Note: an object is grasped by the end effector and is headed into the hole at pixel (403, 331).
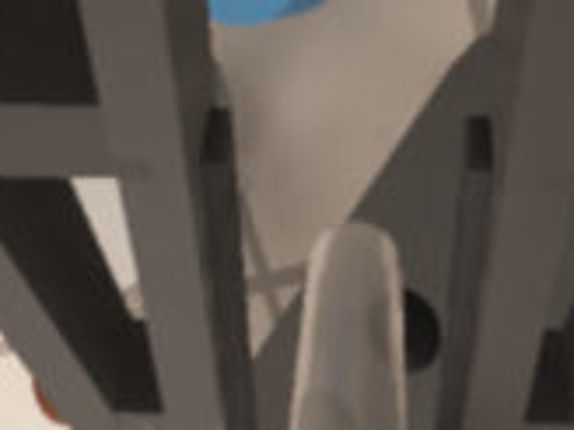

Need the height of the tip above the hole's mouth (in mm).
15

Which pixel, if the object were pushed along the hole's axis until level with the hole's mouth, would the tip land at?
[419, 228]

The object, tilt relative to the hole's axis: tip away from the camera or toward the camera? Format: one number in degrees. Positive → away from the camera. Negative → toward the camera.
22.1

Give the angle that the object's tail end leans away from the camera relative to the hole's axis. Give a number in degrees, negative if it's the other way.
-22.1

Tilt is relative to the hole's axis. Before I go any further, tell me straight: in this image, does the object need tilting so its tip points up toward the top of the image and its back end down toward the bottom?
No

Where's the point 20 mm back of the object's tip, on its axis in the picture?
[351, 343]

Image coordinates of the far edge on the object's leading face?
[324, 290]

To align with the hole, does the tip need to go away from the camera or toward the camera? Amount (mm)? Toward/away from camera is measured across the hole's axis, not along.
9 mm away

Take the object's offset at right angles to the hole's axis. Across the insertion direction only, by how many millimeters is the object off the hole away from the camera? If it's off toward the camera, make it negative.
-9 mm

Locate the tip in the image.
[354, 264]
